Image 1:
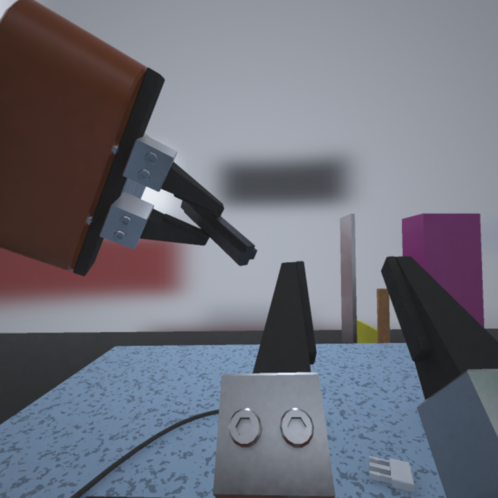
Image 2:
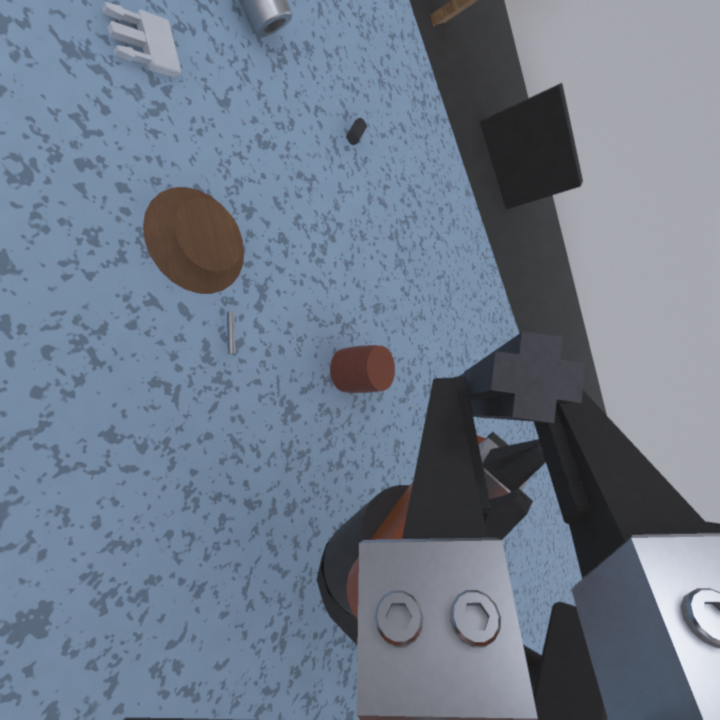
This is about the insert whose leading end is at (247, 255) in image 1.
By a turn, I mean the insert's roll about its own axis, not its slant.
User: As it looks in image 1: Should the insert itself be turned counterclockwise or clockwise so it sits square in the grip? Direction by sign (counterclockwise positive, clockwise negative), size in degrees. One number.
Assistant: -11

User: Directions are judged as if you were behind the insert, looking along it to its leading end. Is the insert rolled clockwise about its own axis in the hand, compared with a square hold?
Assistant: yes

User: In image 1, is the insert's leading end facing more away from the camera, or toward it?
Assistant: toward

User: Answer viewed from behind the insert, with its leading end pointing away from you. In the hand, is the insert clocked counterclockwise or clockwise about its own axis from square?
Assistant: clockwise

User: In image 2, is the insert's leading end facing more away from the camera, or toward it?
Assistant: away
